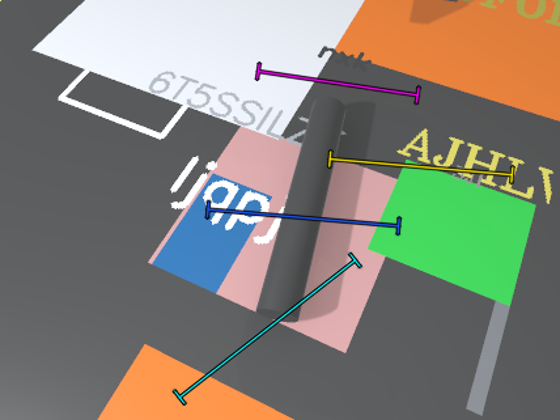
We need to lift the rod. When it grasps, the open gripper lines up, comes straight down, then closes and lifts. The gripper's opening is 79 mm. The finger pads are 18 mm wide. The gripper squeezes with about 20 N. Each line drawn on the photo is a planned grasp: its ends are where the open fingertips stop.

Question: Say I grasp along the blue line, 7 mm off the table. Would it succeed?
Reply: Yes.
